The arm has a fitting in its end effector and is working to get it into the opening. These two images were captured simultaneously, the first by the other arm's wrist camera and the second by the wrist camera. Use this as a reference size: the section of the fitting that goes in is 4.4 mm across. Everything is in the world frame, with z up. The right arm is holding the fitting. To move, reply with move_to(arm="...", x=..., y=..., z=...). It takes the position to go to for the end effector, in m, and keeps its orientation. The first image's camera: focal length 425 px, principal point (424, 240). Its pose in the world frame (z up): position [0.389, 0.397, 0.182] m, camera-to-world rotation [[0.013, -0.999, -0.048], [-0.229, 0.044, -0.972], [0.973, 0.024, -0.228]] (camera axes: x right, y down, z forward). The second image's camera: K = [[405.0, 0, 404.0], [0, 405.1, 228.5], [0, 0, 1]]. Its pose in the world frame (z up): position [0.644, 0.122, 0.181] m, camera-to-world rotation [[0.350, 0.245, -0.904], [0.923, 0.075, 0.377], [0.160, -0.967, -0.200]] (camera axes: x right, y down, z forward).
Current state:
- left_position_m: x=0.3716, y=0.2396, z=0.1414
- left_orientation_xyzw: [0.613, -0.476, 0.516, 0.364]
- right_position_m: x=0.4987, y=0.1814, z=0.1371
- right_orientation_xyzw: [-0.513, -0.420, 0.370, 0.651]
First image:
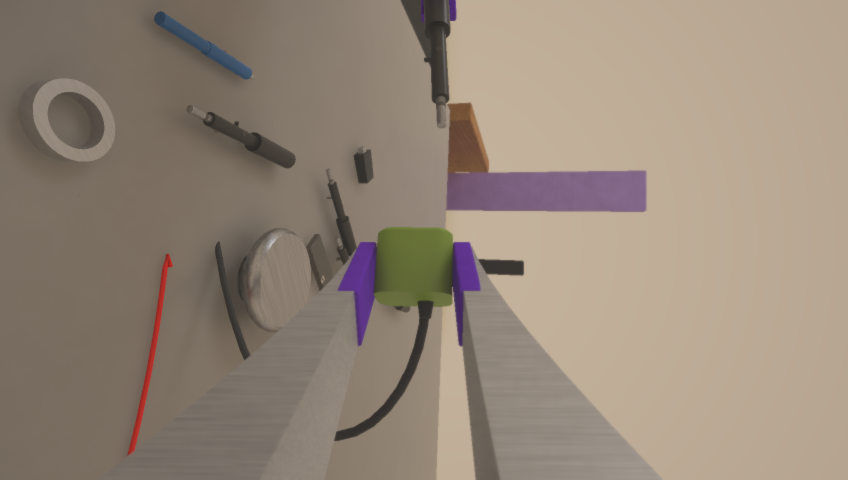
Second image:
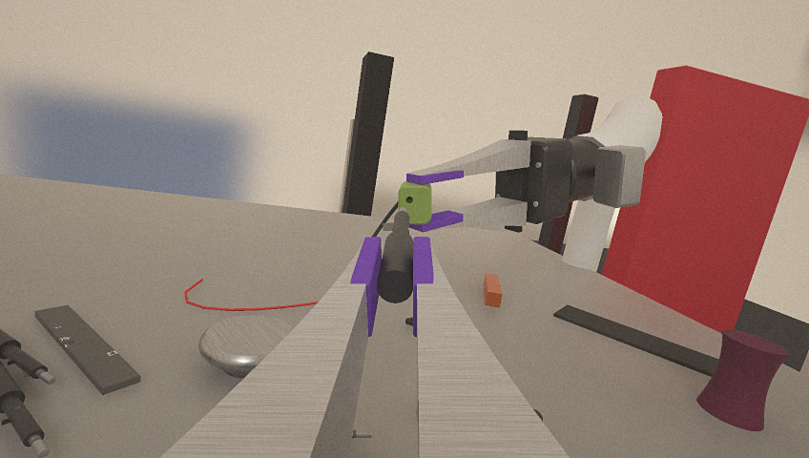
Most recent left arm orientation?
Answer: [0.613, -0.476, 0.516, 0.364]
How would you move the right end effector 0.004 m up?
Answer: move_to(arm="right", x=0.4987, y=0.1814, z=0.1411)
